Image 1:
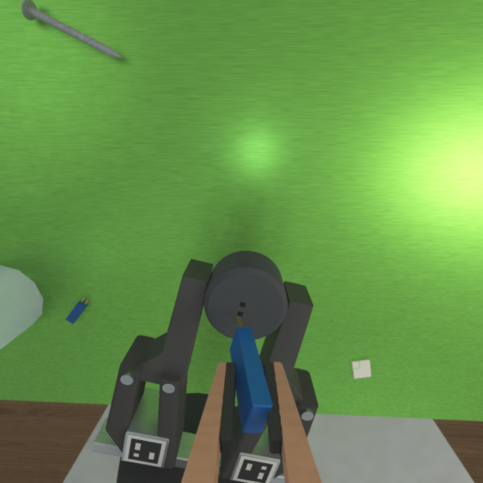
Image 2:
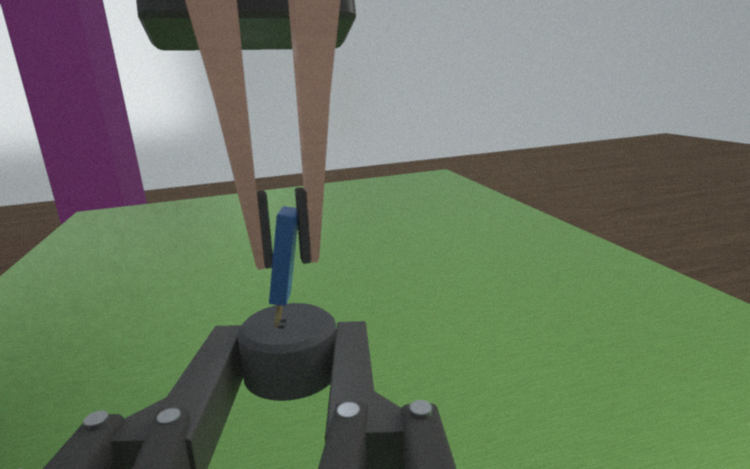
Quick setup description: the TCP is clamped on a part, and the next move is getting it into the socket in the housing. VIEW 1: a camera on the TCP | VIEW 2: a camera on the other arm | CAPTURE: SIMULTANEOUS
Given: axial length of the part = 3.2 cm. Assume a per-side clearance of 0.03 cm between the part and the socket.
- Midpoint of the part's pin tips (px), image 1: (237, 322)
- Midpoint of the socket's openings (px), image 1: (241, 309)
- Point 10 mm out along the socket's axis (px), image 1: (240, 329)
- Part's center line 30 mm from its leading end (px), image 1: (255, 411)
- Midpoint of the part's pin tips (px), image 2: (277, 323)
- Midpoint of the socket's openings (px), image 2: (281, 323)
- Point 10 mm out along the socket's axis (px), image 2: (278, 291)
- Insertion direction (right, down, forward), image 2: [0.03, 0.95, 0.32]
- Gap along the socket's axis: 2 mm
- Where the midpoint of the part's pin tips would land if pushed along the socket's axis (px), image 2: (278, 329)
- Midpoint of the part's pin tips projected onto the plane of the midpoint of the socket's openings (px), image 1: (237, 318)
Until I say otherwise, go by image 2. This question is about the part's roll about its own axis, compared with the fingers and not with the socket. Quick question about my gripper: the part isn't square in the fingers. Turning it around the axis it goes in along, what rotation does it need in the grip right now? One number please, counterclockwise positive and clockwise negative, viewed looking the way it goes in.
17°
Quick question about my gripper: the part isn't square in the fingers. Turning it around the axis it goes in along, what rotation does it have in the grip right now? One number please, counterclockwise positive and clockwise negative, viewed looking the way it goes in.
-17°
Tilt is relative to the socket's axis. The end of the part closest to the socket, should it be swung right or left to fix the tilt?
It should be swung right.
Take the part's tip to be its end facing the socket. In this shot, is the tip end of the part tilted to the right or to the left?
It's tilted to the left.
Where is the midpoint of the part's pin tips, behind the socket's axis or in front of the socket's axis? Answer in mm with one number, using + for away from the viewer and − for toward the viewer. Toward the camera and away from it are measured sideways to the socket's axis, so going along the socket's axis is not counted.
-3
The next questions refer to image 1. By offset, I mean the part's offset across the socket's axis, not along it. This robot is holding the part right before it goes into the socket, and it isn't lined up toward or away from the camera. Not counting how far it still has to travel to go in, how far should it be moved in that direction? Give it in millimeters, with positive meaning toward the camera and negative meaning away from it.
+3 mm
